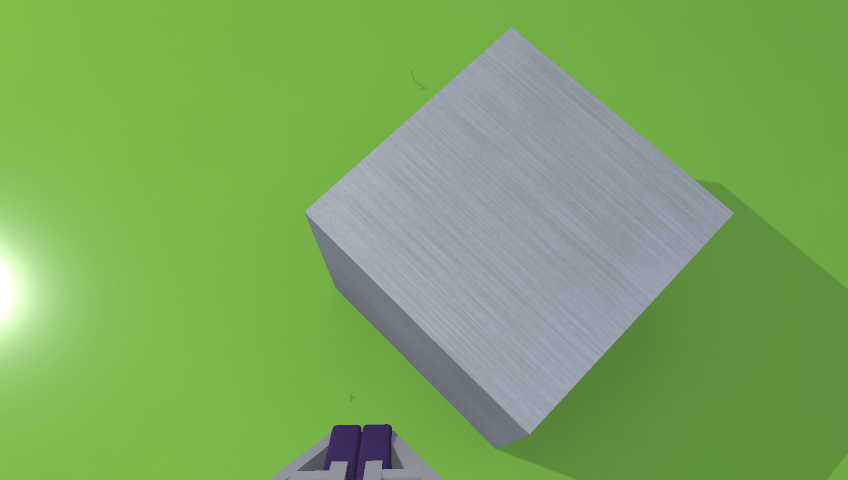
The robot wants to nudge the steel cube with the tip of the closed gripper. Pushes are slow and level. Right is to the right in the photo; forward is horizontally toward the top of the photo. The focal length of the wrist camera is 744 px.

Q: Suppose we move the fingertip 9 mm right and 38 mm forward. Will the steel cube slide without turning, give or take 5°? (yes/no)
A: no
